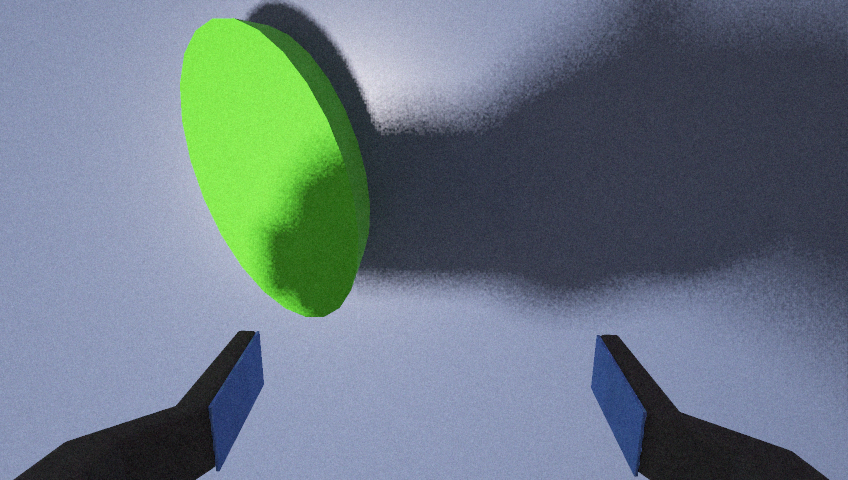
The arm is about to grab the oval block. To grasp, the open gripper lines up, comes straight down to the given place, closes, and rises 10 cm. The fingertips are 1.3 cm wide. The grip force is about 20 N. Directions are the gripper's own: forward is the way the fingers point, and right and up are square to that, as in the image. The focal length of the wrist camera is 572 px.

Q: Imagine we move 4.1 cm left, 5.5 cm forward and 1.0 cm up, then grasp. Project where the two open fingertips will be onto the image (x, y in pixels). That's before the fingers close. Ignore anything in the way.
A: (178, 238) and (416, 241)

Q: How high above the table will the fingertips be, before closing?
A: 0.9 cm

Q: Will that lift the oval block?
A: Yes

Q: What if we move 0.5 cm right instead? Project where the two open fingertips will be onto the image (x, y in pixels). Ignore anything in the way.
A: (282, 358) and (614, 361)
